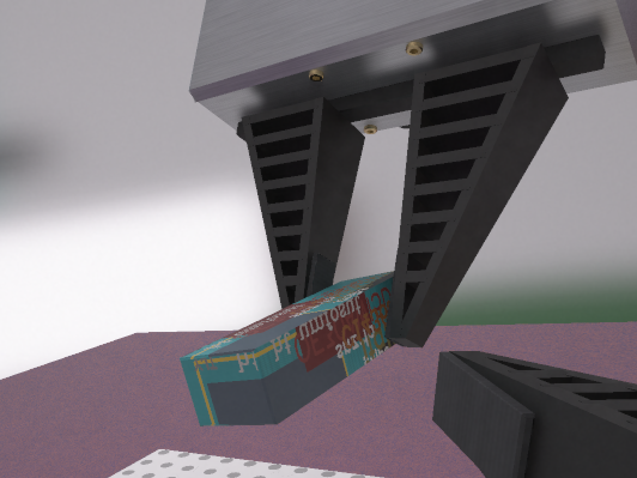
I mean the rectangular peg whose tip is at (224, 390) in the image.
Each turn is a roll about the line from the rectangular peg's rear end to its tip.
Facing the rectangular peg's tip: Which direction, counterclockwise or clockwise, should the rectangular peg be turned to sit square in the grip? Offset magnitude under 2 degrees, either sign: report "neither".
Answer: Clockwise

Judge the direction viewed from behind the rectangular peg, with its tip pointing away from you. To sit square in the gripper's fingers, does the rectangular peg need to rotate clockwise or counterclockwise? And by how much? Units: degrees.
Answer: Counterclockwise, 8 degrees

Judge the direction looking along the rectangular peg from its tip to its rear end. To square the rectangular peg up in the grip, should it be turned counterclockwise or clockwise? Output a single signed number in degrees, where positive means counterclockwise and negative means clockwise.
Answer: -8
